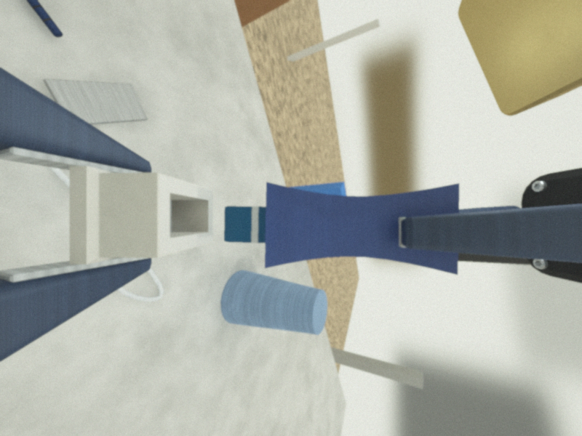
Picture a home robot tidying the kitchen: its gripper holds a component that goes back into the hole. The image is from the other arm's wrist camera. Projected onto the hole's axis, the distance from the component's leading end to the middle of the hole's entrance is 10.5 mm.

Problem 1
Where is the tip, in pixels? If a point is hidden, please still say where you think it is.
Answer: (235, 223)

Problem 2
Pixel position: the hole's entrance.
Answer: (192, 215)

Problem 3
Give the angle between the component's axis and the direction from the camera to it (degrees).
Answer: 71.6

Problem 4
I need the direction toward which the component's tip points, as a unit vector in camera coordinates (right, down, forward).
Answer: [-1.00, -0.02, 0.07]

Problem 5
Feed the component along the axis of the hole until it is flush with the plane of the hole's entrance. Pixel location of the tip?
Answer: (209, 223)

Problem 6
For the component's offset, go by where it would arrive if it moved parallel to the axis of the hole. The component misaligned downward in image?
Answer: Yes

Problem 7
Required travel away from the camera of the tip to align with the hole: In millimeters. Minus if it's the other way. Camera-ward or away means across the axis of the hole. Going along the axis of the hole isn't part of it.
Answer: -13.7

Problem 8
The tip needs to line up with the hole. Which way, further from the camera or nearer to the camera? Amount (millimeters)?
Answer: 13.7 mm nearer

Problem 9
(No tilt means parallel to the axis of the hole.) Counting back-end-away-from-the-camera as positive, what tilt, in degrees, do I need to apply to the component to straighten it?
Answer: 1.7 degrees

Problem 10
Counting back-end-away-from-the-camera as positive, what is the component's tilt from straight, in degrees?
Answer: -1.7 degrees
